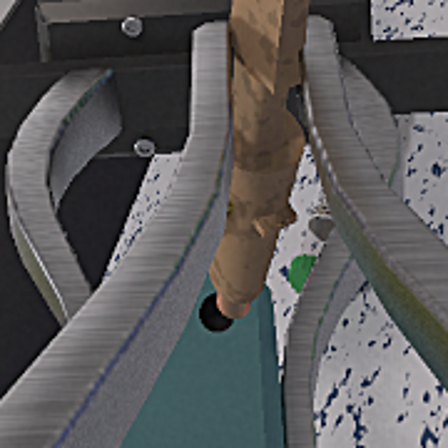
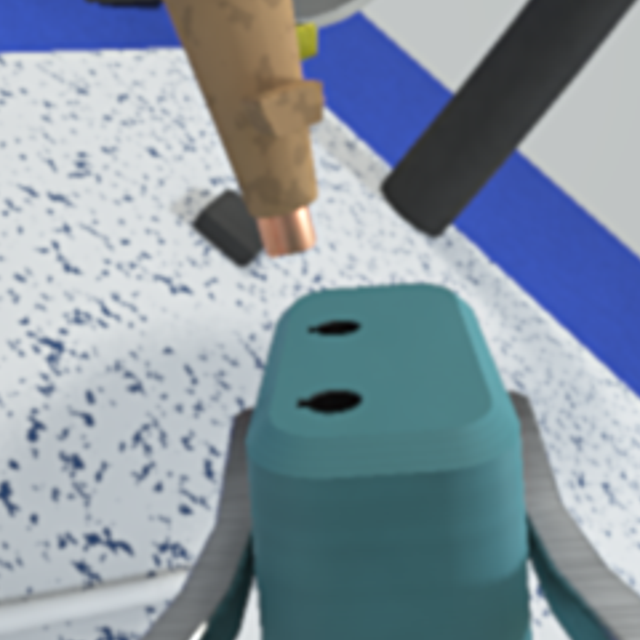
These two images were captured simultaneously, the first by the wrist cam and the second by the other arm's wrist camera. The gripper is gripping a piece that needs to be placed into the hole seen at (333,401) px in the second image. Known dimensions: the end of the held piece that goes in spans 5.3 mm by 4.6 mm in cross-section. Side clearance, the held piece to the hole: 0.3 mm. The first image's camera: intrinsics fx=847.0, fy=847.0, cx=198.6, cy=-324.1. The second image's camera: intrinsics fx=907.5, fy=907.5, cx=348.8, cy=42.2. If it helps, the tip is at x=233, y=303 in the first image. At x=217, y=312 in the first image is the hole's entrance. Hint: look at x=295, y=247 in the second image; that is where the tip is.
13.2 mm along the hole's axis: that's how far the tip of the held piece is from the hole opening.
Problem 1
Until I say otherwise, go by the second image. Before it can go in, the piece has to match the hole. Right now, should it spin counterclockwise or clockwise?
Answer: clockwise
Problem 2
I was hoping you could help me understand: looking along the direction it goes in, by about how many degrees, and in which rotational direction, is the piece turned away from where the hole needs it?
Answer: 31° counterclockwise
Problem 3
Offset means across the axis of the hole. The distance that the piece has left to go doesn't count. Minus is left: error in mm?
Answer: -3 mm
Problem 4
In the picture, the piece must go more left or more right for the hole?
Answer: More right
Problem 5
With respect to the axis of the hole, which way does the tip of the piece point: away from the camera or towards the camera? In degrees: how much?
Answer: Away, 6°
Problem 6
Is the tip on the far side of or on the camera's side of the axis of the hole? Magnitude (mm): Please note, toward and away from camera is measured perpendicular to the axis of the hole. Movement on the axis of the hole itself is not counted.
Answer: Far side, 7 mm
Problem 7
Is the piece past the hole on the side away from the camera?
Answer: Yes
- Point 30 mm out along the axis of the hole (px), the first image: x=199, y=168
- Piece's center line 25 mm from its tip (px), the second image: x=233, y=12
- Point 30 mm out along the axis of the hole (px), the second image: x=312, y=88
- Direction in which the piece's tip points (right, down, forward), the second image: [0.24, 0.96, 0.14]
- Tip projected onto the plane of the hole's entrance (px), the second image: x=304, y=373
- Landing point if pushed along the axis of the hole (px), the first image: x=240, y=364
